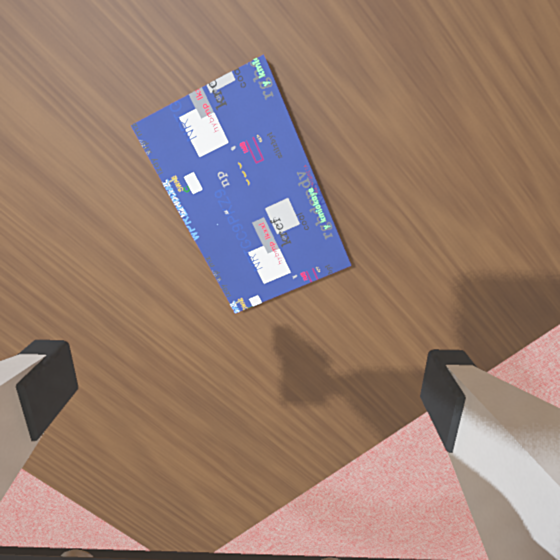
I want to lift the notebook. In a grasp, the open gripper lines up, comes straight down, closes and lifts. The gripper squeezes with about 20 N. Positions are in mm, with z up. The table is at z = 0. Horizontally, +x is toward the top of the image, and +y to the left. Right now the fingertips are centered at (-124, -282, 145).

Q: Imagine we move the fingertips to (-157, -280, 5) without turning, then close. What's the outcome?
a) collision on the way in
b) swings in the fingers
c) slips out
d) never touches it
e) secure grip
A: c

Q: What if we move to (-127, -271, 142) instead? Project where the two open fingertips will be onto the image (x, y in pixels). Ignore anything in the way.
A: (44, 368) and (380, 377)

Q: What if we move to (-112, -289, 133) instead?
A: (107, 310) and (437, 317)

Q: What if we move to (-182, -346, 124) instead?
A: (293, 461) and (550, 468)
